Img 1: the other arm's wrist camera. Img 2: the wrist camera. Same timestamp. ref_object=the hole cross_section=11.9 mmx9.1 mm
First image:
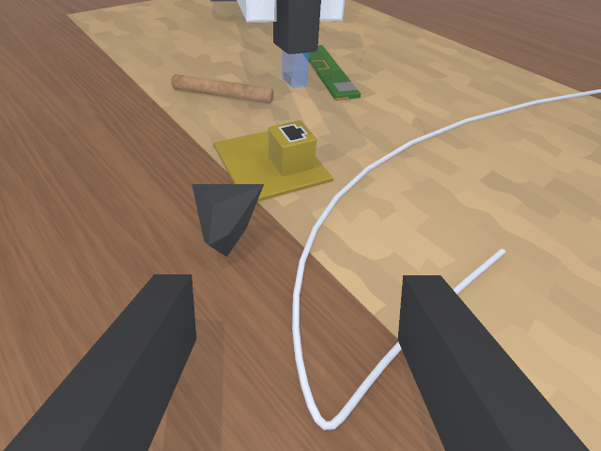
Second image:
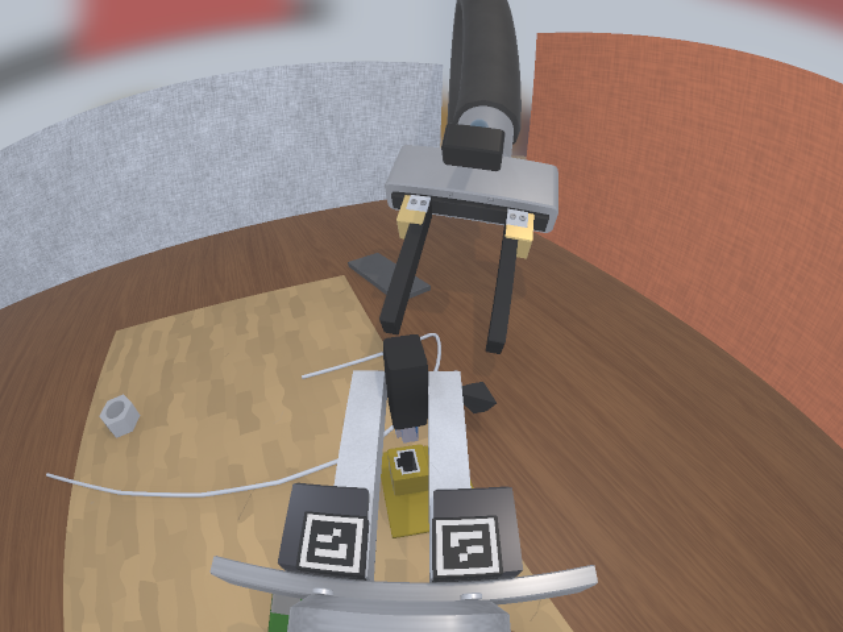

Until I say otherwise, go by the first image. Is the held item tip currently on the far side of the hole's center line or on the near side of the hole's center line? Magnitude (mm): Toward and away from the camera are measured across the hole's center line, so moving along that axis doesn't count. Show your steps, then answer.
The first image: tip at (293, 82), hole at (292, 132)
The second image: tip at (408, 431), hole at (408, 461)
Let g be the gap along the axis, d the offset away from the first image's camera, and s the offset to the right in the first image
s ≈ -0.1 mm
In the first image it looks 21.5 mm out along the axis: 0.84 g + 0.54 d = 21.5
In the second image it looks 13.4 mm out along the axis: 0.53 g - 0.82 d + 0.23 s = 13.4
Solving: g = 25.5 mm, d = 0.1 mm
Answer: 0.1 mm to the far side

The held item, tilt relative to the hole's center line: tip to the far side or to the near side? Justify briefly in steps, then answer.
If it were straight, the held item would be seen about 64° from end-on
It's seen about 69° from end-on
Its tail end leans 69 - 64 = 5° to the far side, so its tip points to the near side
Answer: Near side
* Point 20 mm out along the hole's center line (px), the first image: (293, 94)
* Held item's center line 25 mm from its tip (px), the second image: (406, 397)
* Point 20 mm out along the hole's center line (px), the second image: (408, 438)
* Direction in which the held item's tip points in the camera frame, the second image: [-0.01, 0.78, 0.63]
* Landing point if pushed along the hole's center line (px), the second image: (408, 461)
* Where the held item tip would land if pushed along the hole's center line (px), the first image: (291, 132)
